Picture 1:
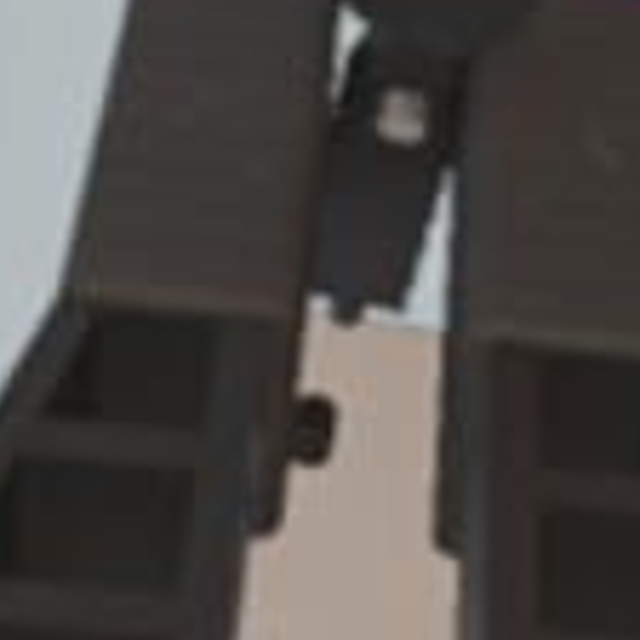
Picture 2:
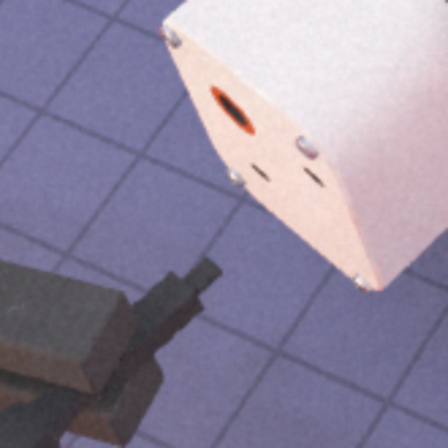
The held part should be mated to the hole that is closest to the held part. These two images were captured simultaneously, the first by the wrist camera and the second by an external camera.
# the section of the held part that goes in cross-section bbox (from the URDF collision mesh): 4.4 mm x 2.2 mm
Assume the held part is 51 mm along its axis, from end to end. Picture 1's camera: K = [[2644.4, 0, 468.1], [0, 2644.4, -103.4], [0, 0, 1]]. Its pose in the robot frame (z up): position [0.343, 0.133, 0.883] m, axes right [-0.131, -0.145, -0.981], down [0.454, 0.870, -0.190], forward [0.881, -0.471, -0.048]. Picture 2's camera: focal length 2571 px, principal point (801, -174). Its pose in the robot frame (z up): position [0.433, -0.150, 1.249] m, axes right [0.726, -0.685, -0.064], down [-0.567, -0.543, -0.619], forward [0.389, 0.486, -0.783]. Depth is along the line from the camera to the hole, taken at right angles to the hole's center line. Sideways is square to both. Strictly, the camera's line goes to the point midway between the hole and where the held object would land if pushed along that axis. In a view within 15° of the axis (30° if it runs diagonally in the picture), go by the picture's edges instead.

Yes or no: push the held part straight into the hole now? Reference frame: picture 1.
Yes. It's lined up and straight, so slide it straight in.
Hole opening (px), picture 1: (313, 430)
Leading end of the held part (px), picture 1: (348, 294)
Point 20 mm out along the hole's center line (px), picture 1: (346, 302)
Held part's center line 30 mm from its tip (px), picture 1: (417, 36)
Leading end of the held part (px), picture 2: (214, 264)
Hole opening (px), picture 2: (313, 176)
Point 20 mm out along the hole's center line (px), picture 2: (224, 258)
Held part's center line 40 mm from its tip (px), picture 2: (23, 439)
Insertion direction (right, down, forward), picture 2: [0.66, -0.62, 0.43]
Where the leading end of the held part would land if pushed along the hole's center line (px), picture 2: (312, 175)
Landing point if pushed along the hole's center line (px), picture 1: (312, 434)
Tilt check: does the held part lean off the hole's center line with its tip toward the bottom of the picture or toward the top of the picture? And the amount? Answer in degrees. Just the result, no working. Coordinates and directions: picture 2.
0°
